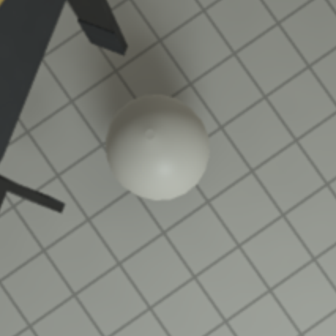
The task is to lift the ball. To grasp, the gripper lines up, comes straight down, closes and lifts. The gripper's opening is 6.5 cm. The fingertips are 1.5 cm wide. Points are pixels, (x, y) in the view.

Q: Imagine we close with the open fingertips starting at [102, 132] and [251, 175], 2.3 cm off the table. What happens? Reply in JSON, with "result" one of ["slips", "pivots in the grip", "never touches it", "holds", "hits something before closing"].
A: {"result": "holds"}
